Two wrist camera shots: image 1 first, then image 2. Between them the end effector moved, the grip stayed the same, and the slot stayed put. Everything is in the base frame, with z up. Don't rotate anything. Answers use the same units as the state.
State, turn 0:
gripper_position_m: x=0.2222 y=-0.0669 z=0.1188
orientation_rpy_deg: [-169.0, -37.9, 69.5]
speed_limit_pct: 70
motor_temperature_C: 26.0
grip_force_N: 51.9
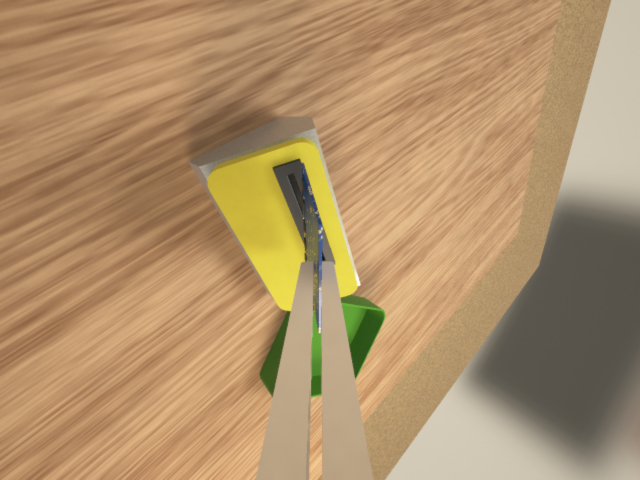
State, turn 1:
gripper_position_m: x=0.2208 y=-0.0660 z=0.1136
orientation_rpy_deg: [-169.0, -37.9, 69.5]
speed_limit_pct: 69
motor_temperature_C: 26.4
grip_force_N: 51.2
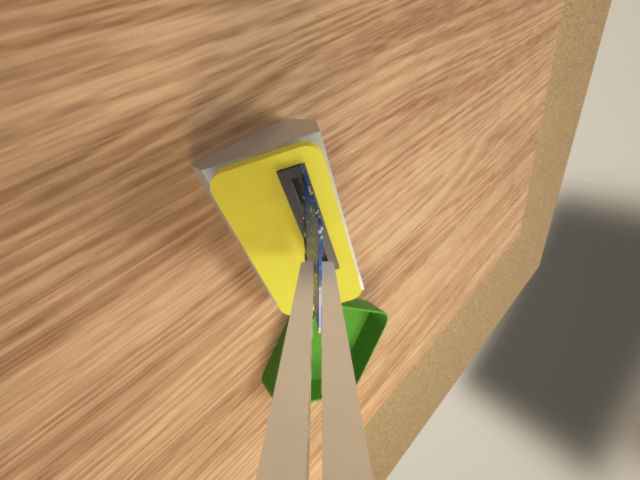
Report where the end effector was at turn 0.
x=0.2222 y=-0.0669 z=0.1188
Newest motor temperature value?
26.4 C
